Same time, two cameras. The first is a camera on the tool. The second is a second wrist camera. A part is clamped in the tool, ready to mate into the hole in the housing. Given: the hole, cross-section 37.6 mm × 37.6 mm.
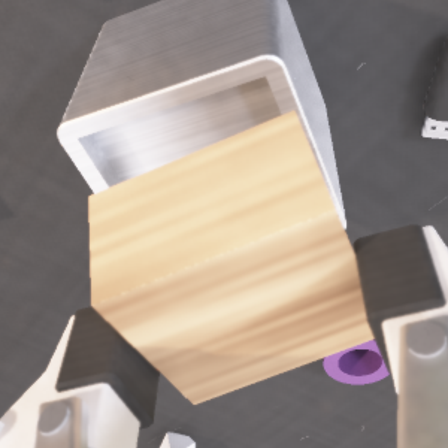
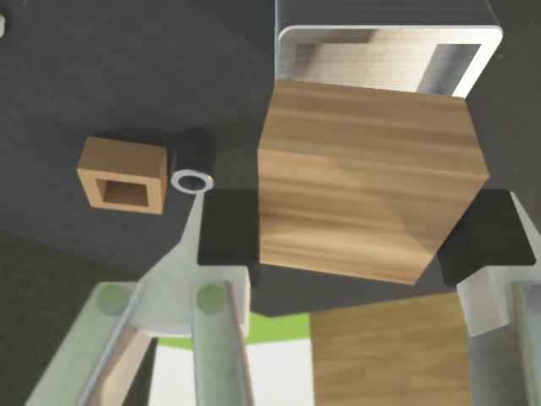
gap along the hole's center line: 13.2 mm
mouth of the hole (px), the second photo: (367, 110)
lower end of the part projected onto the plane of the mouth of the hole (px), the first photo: (231, 172)
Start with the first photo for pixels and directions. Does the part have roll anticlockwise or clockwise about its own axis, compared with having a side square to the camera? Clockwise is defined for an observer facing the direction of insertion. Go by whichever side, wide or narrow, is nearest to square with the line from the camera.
anticlockwise
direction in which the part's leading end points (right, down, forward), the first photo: [-0.18, -0.65, 0.74]
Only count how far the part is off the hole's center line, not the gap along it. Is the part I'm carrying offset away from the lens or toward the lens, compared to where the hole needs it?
It's offset toward the lens.
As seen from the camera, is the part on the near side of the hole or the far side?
near
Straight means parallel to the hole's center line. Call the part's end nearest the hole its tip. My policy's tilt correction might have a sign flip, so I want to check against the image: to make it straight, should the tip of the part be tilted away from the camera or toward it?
The tip should be tilted away from the camera.
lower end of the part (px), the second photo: (350, 156)
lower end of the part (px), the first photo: (229, 219)
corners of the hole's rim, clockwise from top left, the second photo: (296, 43), (482, 43), (416, 156), (288, 156)
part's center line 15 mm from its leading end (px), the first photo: (246, 288)
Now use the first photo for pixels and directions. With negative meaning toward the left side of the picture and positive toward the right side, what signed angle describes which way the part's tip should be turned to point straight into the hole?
+12°
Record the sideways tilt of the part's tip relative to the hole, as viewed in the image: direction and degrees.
Left, 12°
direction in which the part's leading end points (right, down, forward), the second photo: [0.15, -0.76, 0.63]
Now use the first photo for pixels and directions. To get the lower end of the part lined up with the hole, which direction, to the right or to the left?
left
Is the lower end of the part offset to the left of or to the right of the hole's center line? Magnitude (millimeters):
4.4 mm right
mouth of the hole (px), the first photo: (207, 184)
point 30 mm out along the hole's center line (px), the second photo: (386, 218)
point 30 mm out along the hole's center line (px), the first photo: (197, 304)
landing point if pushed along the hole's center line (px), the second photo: (344, 113)
